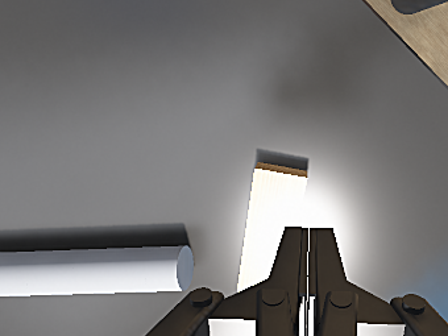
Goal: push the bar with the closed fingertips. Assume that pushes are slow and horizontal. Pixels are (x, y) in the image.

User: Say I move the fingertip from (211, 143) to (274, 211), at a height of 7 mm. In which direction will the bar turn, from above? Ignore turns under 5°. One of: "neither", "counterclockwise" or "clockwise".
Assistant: clockwise
